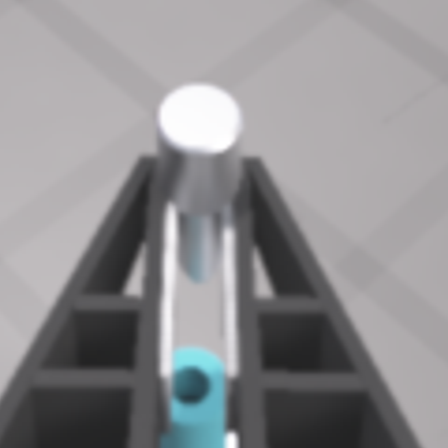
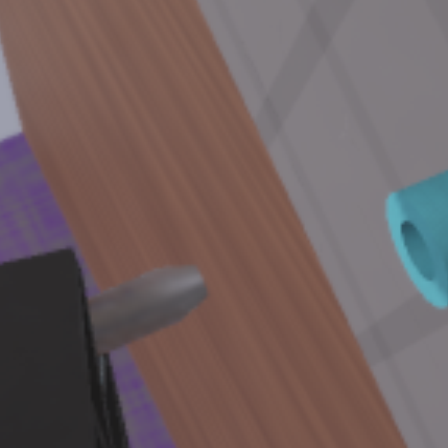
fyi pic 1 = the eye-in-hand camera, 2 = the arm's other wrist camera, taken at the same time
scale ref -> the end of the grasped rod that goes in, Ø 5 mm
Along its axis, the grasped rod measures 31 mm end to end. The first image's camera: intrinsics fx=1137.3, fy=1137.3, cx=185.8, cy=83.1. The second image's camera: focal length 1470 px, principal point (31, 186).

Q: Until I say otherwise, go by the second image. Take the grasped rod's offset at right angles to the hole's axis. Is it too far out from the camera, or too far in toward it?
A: Too far out from the camera, 4 mm.
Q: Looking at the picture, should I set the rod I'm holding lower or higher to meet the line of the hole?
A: lower
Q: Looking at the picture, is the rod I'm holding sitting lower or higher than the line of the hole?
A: higher
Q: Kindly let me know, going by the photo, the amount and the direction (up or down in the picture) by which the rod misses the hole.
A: Up, 5 mm
